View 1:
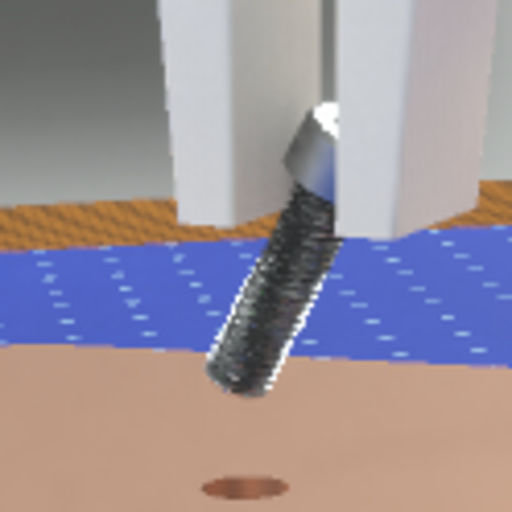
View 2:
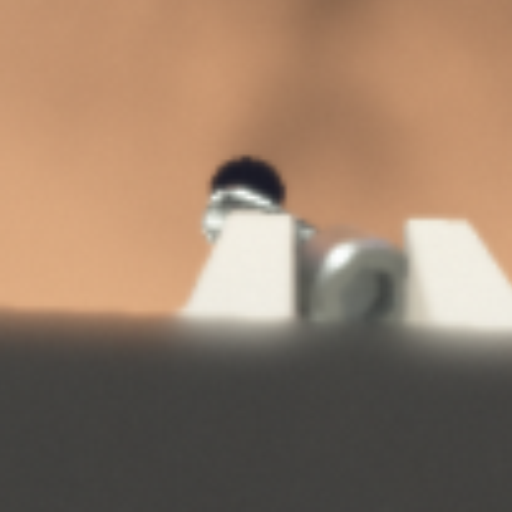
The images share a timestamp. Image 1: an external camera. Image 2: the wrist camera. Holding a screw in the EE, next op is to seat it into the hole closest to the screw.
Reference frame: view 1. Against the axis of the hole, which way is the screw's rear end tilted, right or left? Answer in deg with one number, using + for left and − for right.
-24.7

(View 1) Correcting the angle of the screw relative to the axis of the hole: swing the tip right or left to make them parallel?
Right

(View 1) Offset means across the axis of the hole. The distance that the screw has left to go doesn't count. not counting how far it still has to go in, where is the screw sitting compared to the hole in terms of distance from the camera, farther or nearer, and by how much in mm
farther, 0.8 mm

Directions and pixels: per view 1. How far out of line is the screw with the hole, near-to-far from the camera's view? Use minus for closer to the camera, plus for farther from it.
+0.8 mm

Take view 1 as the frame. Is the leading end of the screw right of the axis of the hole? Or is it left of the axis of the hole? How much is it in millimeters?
0.9 mm left

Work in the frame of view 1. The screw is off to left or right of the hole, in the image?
Left

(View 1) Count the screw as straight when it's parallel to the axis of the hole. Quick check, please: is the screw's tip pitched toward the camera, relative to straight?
No

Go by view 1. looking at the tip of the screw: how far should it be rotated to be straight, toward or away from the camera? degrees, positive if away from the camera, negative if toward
-13.5°
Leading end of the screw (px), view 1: (234, 381)
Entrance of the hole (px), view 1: (245, 487)
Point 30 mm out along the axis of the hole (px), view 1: (243, 137)
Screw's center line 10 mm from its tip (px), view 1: (284, 283)
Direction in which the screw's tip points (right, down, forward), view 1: [-0.35, 0.75, 0.56]
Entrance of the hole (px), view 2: (246, 193)
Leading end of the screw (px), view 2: (230, 217)
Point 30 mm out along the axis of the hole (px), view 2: (233, 300)
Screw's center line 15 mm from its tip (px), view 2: (308, 263)
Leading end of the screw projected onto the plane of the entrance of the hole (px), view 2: (234, 190)
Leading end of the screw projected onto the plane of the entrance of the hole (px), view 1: (234, 485)
